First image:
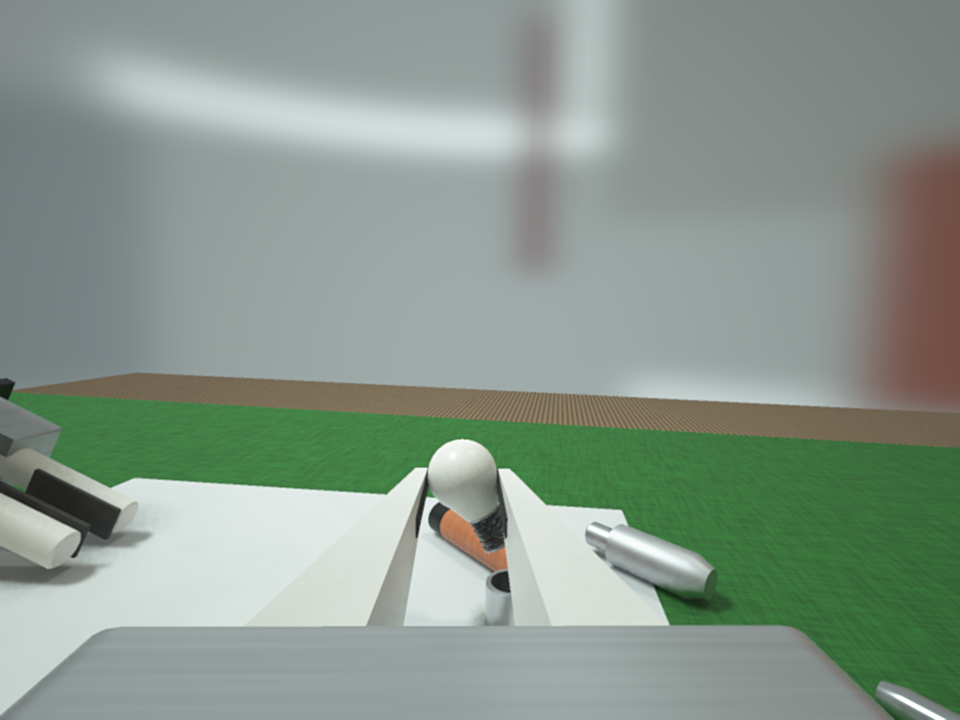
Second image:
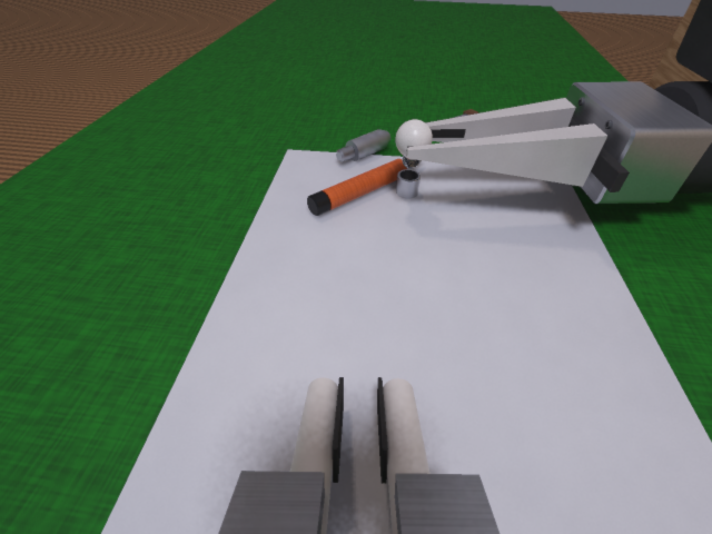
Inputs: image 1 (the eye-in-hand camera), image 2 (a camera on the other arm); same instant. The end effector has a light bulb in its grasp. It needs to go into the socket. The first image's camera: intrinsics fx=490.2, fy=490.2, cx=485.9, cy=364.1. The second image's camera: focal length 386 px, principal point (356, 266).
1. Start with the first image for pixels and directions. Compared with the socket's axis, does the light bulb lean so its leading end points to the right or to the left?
Right

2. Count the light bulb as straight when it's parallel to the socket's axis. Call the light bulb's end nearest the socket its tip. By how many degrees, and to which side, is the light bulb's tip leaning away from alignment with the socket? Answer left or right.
30 degrees, right

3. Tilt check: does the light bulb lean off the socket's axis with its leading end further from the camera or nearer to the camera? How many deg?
Nearer, 3°

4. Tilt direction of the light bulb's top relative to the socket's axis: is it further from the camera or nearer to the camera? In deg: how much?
Further, 3°

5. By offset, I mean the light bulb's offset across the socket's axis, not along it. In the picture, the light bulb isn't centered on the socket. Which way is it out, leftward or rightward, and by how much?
Leftward, 3.9 mm

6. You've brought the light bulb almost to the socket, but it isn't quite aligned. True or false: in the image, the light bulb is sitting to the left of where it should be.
True
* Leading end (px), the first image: (500, 542)
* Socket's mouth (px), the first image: (510, 581)
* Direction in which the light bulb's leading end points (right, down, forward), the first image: [0.48, 0.88, 0.02]
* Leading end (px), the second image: (410, 161)
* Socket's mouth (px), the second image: (409, 175)
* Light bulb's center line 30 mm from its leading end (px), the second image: (414, 135)
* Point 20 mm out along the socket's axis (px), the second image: (412, 149)
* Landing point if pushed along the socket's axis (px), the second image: (408, 177)
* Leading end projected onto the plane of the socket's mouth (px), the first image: (499, 580)
